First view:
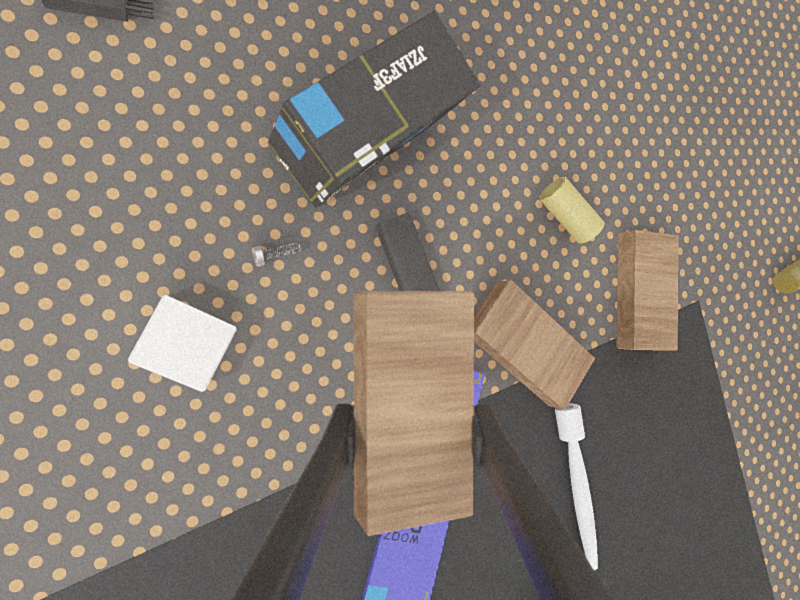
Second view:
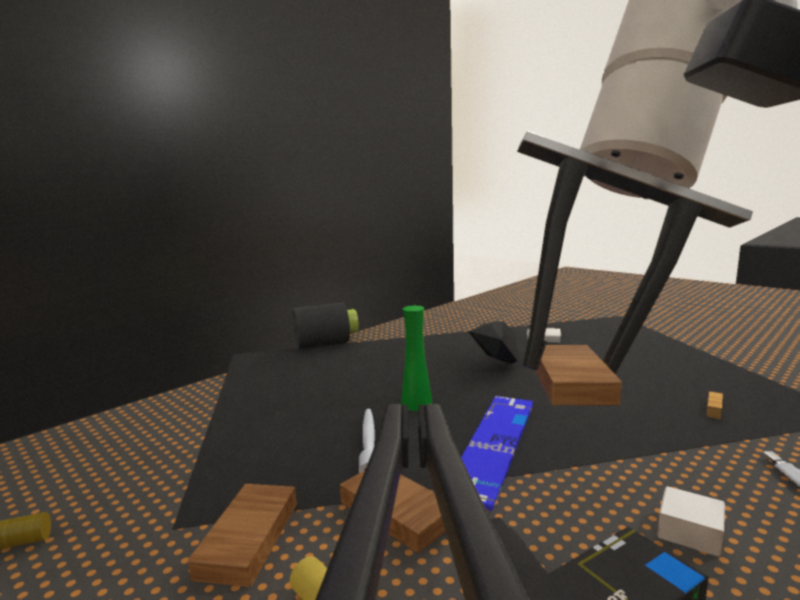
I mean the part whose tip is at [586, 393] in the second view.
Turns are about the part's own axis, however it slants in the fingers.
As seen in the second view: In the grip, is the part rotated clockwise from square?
no
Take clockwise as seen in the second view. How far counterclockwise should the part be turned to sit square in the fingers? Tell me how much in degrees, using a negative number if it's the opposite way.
-21
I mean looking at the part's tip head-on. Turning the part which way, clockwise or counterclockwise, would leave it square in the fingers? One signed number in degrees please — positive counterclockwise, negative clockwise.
-21
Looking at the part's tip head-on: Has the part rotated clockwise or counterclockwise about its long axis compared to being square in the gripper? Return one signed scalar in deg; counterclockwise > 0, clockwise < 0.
21
